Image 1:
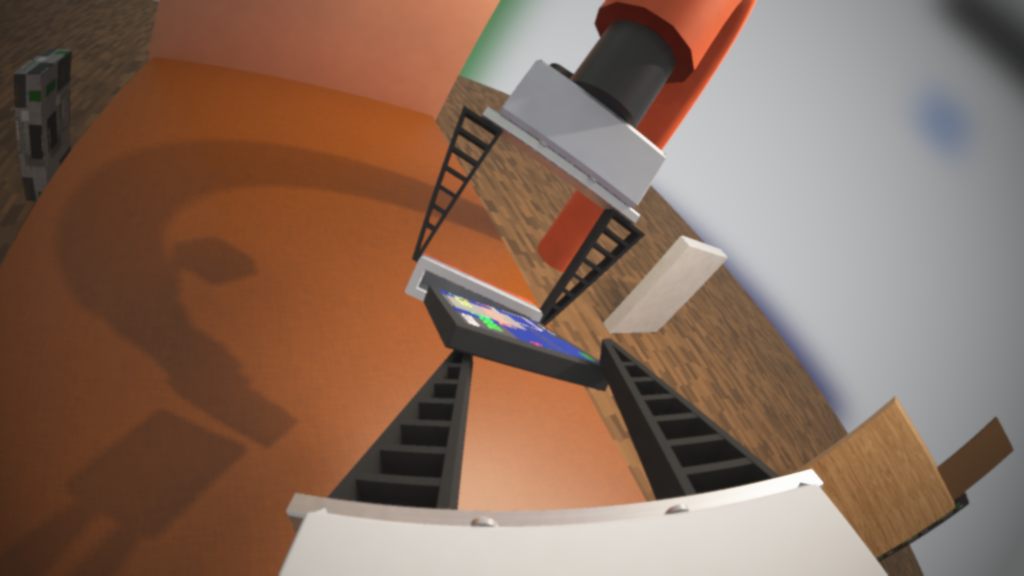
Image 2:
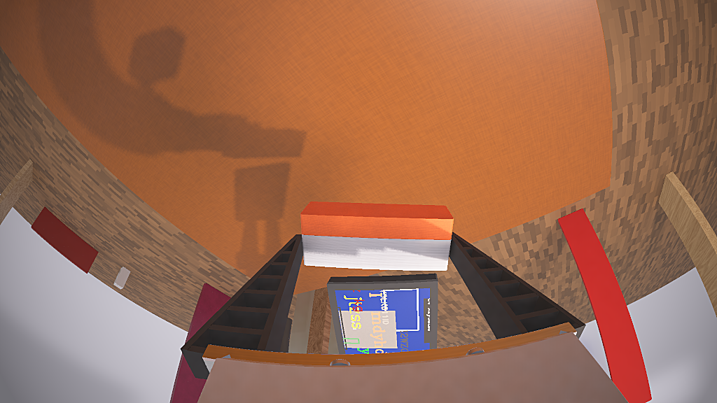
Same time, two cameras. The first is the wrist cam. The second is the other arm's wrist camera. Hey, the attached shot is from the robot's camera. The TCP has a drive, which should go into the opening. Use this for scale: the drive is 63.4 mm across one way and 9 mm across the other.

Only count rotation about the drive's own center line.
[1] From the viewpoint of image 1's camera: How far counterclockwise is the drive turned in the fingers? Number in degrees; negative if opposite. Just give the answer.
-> -20.7
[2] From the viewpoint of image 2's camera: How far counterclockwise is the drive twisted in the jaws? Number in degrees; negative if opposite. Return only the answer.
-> 20.7
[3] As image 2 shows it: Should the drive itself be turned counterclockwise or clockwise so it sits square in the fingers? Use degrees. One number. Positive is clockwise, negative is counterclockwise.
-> 20.7
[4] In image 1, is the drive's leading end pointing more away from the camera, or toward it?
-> Away
